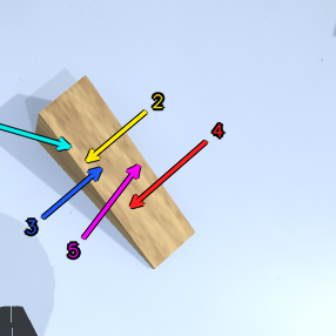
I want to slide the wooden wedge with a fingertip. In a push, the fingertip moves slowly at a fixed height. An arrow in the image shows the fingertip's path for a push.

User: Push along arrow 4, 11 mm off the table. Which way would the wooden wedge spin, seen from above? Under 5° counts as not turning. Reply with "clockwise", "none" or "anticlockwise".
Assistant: clockwise
